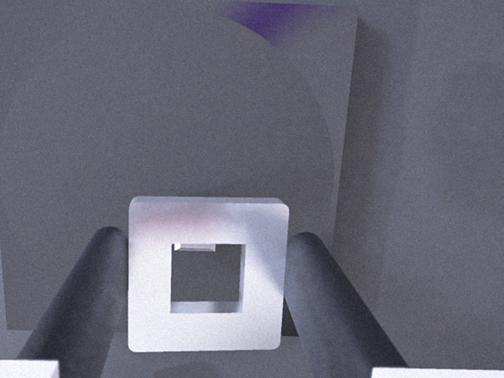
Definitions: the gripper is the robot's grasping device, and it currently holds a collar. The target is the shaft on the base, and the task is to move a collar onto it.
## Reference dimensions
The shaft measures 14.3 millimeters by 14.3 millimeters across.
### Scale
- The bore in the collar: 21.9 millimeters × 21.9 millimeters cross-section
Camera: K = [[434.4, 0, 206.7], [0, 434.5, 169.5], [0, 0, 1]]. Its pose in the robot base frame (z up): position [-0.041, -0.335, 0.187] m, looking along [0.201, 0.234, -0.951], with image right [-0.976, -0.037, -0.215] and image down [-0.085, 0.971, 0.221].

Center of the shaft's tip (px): (195, 234)
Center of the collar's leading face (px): (205, 268)
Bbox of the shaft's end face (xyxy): [180, 219, 210, 248]
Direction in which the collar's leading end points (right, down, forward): [-0.08, -0.17, 0.98]
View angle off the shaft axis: 22°
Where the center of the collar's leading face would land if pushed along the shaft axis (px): (205, 248)
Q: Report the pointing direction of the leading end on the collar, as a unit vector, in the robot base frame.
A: [0.29, 0.07, -0.95]
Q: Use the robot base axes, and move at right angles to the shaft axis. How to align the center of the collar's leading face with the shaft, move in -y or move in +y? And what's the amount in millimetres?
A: -y, 5.2 mm
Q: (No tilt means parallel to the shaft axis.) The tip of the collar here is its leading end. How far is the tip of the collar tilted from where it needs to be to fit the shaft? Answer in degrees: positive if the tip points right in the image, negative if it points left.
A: -4°
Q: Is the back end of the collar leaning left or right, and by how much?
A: Right, 4°
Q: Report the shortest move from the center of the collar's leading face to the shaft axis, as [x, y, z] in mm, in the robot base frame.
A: [3.5, -5.2, 0.8]
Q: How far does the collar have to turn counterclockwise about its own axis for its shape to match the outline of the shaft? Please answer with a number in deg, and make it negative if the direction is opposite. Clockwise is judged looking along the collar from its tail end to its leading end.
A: 0
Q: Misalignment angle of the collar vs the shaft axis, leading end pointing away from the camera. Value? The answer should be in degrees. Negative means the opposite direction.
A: 4
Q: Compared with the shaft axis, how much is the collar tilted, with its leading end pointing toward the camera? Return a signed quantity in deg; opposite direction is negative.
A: -4
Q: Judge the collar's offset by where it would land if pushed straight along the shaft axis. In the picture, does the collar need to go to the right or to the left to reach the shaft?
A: It needs to go to the left.
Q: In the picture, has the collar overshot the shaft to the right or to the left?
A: It has overshot to the right.
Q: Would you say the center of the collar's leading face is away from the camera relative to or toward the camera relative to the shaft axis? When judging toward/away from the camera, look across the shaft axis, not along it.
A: Away
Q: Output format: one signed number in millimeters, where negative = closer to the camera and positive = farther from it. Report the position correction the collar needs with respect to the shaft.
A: -5.3
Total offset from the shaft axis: 6.3 mm
